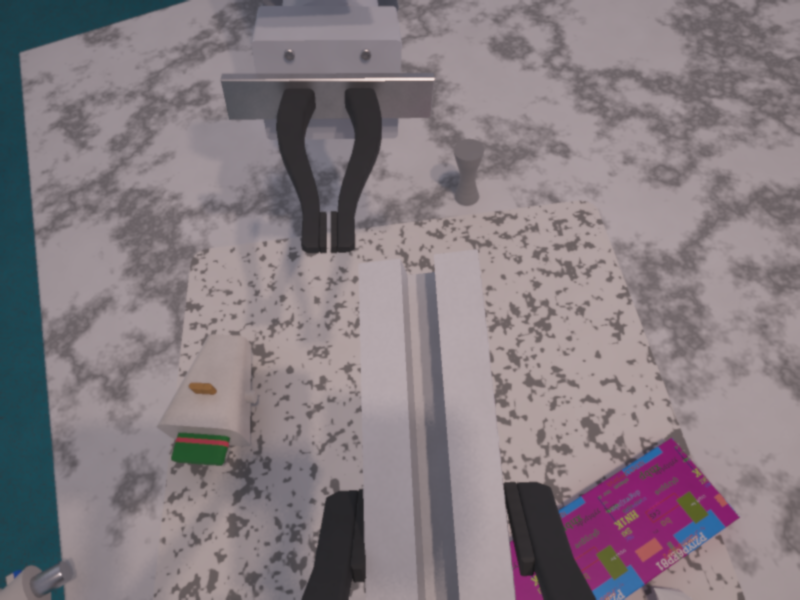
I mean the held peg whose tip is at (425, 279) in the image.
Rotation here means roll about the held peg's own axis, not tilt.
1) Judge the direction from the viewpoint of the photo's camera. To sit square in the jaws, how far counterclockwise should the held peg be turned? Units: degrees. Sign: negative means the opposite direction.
-7

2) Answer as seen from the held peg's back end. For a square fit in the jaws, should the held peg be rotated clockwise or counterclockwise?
Clockwise

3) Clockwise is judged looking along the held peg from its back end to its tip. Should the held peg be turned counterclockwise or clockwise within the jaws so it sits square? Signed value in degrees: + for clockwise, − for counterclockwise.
+7
